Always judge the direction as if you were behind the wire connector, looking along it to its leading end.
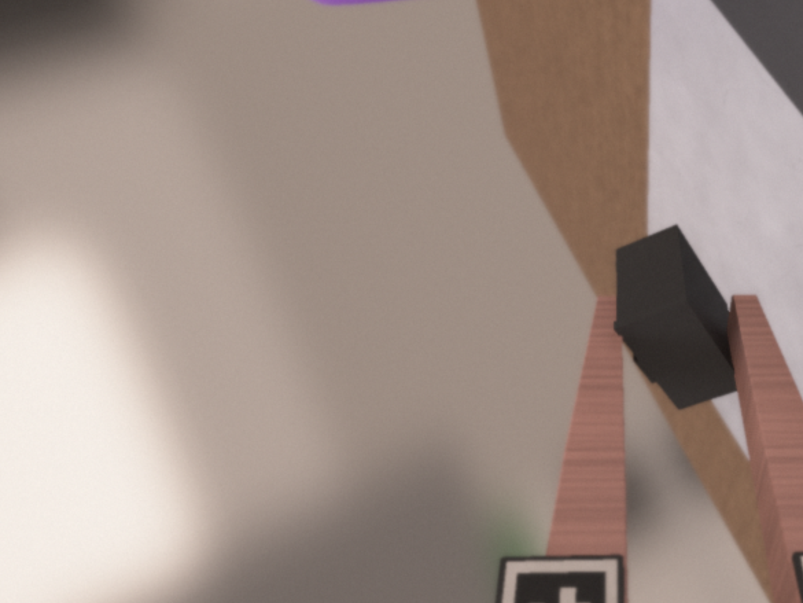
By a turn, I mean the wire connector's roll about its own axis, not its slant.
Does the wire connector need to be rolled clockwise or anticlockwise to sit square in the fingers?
clockwise
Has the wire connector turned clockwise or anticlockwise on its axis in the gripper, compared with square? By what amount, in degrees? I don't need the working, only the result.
anticlockwise, 28 degrees
